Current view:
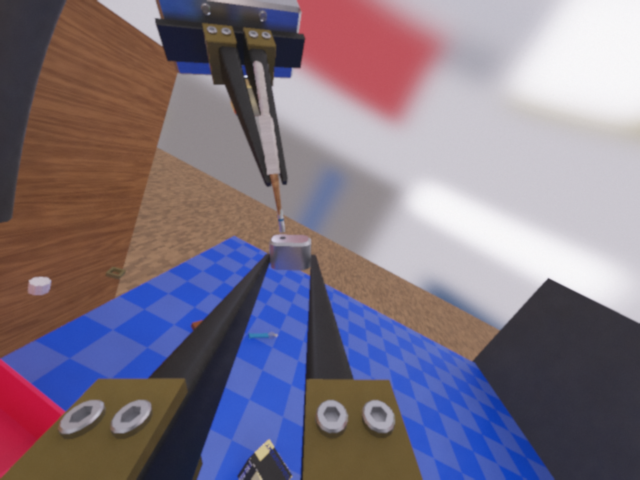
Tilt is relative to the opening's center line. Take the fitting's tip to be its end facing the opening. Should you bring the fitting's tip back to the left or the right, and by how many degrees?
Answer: The left, 7°

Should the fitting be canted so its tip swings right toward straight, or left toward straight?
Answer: Left

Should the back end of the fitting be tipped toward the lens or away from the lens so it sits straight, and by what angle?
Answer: Toward the lens, 7°

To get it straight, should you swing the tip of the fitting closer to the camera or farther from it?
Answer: farther
